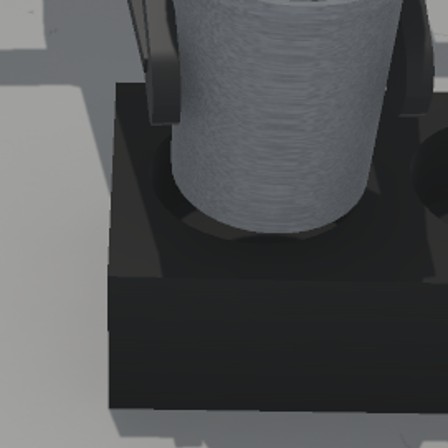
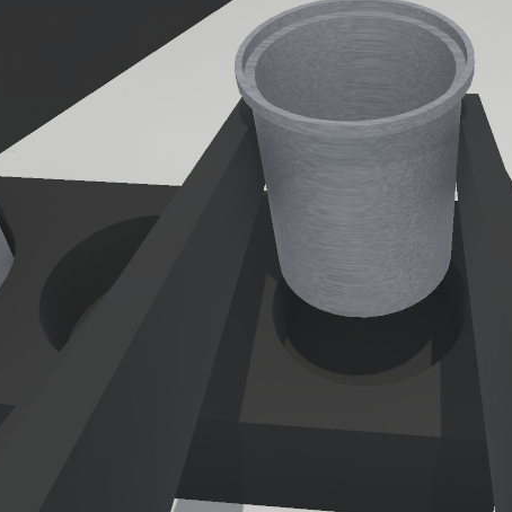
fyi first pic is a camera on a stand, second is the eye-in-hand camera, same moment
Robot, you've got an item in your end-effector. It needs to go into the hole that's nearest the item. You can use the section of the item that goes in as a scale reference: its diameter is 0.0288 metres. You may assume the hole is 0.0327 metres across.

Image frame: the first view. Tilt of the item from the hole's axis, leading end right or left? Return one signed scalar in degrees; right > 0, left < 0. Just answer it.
-1
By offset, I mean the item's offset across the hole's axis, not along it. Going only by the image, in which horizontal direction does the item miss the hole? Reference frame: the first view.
Rightward
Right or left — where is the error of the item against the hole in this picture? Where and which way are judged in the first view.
Right
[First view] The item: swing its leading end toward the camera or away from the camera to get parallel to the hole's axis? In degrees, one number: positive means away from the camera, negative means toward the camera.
-3
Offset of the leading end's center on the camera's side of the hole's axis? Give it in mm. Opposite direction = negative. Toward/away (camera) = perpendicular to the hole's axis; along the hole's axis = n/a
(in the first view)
5.6
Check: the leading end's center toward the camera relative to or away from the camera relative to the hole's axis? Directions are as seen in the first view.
Toward
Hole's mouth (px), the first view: [257, 174]
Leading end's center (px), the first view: [269, 166]
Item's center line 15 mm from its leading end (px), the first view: [278, 82]
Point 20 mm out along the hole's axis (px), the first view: [266, 61]
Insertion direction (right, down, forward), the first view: [-0.06, 0.70, 0.71]
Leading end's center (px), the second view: [365, 249]
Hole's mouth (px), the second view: [370, 299]
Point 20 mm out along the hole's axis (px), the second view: [365, 217]
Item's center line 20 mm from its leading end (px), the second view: [360, 157]
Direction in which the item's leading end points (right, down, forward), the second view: [0.01, 0.80, 0.60]
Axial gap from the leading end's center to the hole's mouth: 5.9 mm
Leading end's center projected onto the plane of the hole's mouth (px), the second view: [366, 272]
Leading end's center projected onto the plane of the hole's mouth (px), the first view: [266, 198]
